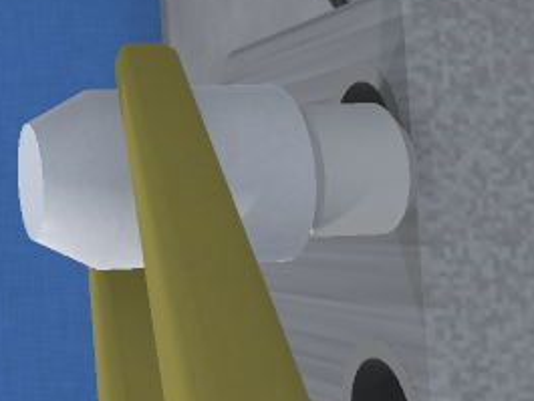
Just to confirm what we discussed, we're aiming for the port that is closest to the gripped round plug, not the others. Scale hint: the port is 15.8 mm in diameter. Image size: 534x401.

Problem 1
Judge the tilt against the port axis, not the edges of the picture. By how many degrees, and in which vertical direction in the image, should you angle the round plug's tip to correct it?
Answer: 3° down
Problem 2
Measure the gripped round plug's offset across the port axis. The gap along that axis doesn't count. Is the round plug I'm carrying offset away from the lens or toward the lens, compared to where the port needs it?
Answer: It's offset toward the lens.
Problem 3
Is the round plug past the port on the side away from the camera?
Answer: No
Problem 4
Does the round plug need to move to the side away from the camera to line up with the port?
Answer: Yes
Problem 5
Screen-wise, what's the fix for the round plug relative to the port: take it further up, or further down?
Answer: Take it further up on the screen.
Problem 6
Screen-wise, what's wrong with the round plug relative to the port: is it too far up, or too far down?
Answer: It's too far down on the screen.
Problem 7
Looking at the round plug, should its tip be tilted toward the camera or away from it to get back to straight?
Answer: toward
